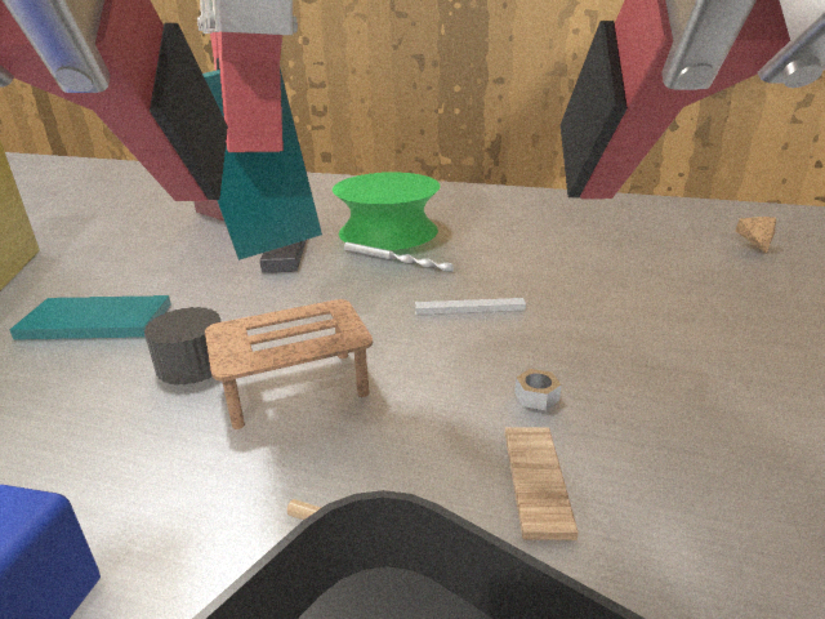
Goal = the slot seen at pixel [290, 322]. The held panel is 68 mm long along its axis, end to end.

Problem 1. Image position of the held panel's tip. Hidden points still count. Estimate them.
(279,244)

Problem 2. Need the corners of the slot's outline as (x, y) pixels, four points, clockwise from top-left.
(245,326), (329,310), (334,317), (248,335)

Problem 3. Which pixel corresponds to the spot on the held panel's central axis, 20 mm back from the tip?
(266,199)

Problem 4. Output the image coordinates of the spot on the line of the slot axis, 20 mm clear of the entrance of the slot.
(284,280)

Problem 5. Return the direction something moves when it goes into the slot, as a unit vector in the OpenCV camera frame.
[0.02, 0.88, 0.48]

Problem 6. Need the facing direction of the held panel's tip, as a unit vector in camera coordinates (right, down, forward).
[0.13, 0.80, 0.59]

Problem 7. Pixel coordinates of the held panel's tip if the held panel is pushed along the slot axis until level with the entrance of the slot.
(290,317)

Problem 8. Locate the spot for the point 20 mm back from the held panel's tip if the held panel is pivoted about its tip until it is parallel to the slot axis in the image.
(273,197)

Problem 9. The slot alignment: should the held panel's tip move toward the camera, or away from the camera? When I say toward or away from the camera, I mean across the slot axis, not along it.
Toward

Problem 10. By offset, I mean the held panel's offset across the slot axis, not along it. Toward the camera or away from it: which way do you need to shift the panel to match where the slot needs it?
Toward

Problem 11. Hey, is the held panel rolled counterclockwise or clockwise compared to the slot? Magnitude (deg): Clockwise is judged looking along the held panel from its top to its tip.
0 deg

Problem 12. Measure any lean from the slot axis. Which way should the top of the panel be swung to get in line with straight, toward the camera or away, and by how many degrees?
Away from the camera, 6°

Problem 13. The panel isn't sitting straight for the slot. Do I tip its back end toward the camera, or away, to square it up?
Away

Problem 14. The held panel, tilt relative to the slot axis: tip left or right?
Right

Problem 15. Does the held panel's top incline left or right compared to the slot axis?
Left

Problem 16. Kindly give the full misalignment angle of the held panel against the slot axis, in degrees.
10
